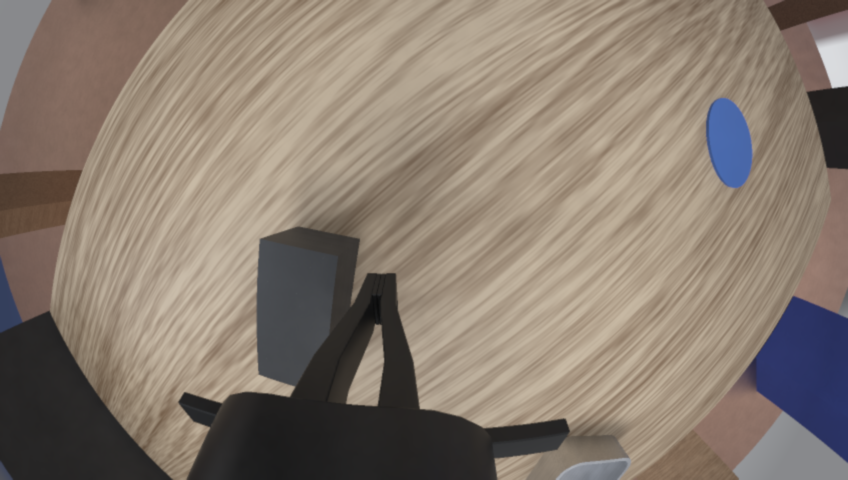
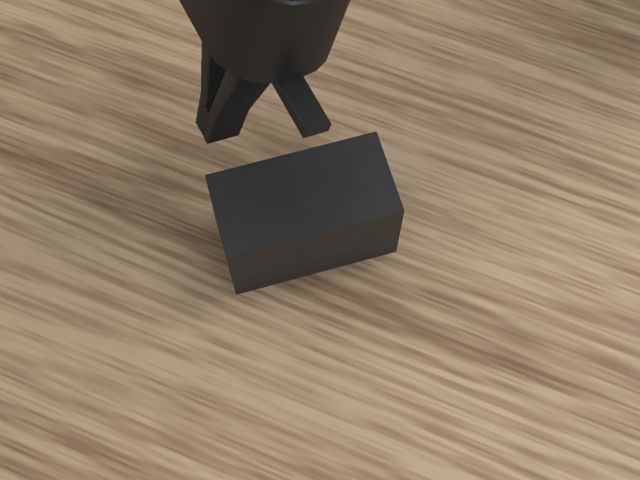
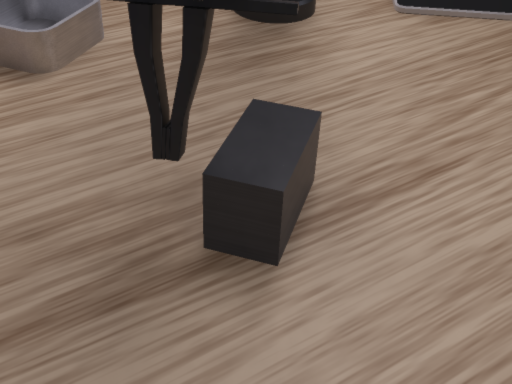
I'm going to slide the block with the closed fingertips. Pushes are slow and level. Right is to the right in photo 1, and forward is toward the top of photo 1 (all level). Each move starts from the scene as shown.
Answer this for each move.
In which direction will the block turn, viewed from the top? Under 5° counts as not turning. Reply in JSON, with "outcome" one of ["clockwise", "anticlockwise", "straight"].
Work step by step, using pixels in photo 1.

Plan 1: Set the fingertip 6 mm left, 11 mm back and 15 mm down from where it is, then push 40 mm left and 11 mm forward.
Center of mass: [307, 306]
Path: [375, 297] to [307, 277]
Looking along the push, its line passes 24 mm right of the center of mass.
Pushing on the right turns it counterclockwise.
Answer: {"outcome": "anticlockwise"}

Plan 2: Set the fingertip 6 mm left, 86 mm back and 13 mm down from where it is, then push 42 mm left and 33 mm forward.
Center of mass: [307, 306]
Path: [382, 404] to [314, 358]
Looking along the push, its line passes 21 mm left of the center of mass.
Pushing on the left turns it clockwise.
Answer: {"outcome": "clockwise"}

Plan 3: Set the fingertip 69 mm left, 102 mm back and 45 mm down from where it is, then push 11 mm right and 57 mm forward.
Center of mass: [307, 306]
Path: [311, 387] to [315, 325]
The line of the push goes through the center of mass.
That leaves almost no lever to turn it.
Answer: {"outcome": "straight"}

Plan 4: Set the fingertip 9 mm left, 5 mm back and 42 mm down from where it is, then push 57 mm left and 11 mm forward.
Center of mass: [307, 306]
Path: [377, 274] to [294, 256]
Looking along the push, its line passes 26 mm right of the center of mass.
Pushing on the right turns it counterclockwise.
Answer: {"outcome": "anticlockwise"}

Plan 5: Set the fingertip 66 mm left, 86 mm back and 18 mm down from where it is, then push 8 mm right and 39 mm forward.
Center of mass: [307, 306]
Path: [300, 391] to [301, 345]
The line of the push goes through the center of mass.
That leaves almost no lever to turn it.
Answer: {"outcome": "straight"}
